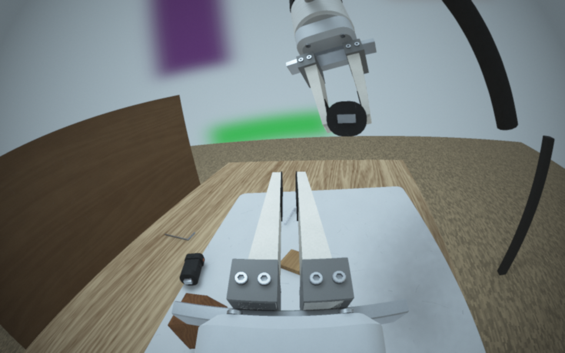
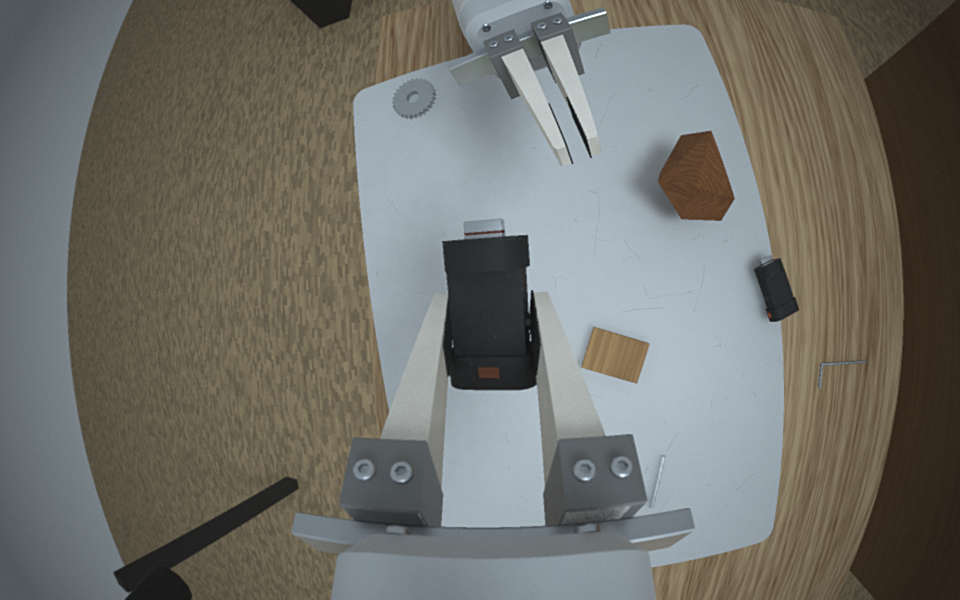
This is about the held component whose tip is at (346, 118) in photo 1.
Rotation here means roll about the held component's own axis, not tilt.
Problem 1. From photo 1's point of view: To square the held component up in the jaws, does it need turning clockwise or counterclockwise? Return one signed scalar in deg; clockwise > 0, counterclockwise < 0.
-11
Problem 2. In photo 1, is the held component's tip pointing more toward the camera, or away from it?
Toward
